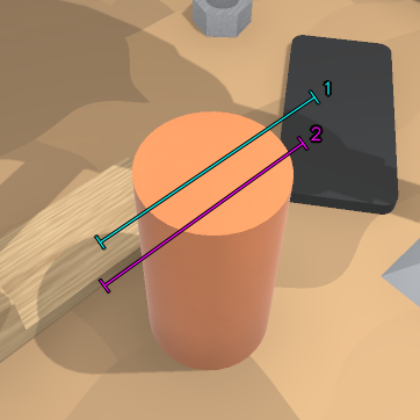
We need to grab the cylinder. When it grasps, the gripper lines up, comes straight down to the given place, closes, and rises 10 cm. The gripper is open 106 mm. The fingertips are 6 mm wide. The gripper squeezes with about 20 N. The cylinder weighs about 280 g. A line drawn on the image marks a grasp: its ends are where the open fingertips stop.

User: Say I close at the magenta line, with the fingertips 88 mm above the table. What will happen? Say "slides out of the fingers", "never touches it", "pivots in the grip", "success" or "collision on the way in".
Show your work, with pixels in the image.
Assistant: Open fingertips: [104, 285] and [302, 143]
Way in: clear.
The fingers overlap it by 24 mm from their tips.
Width at the pads: 59 mm
Once gripped, the pads press on it head-on.
Weight: about 280 g
Center of mass: [210, 251], 1 mm horizontally from the middle of where it's gripped
The pads can hold that.
Answer: success
